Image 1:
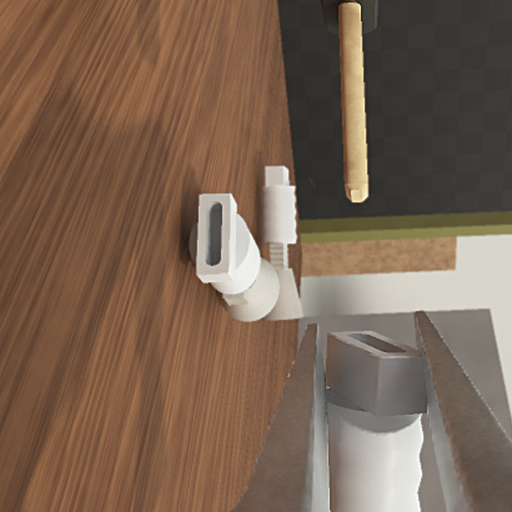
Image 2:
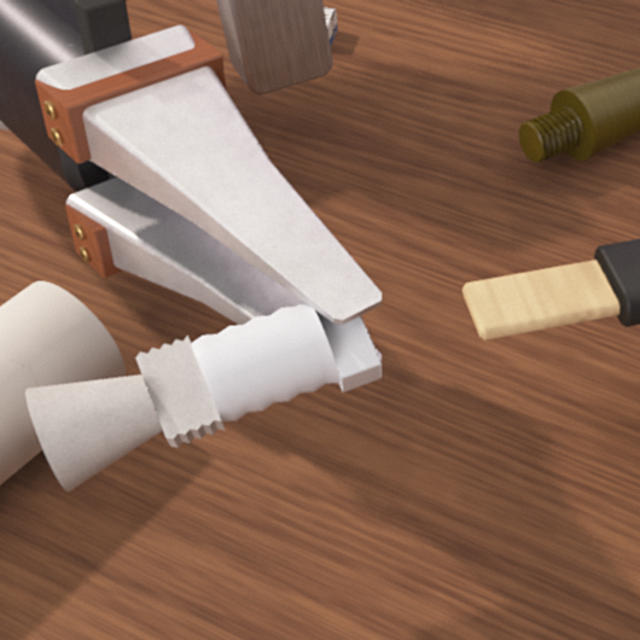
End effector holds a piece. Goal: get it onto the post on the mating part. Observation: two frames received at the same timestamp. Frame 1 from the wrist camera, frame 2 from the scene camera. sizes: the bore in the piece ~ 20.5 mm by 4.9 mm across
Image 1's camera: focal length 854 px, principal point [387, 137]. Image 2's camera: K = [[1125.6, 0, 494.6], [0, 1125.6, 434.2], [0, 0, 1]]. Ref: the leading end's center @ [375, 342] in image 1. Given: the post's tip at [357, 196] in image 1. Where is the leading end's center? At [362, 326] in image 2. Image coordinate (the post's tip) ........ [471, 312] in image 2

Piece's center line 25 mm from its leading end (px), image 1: [369, 475]
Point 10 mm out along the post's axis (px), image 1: [358, 246]
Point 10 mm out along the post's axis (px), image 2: [433, 319]
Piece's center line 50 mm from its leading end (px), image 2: [168, 396]
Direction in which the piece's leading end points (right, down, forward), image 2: [0.91, -0.36, 0.21]
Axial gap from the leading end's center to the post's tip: 28.4 mm
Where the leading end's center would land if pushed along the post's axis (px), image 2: [471, 306]
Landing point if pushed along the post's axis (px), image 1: [369, 196]
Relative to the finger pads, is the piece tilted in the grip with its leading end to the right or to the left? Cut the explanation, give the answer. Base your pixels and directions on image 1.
Right
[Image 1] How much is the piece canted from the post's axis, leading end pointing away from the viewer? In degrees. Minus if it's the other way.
-8
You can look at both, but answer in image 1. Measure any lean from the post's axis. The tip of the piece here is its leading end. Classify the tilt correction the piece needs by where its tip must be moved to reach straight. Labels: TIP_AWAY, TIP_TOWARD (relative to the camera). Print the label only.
TIP_AWAY
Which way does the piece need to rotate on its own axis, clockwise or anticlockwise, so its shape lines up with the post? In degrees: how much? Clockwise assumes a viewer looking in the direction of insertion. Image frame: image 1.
Anticlockwise, 24°
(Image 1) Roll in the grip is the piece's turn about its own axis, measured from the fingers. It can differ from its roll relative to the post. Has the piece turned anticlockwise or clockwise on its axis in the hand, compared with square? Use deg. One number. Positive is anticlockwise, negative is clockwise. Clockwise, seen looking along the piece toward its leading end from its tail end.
-23
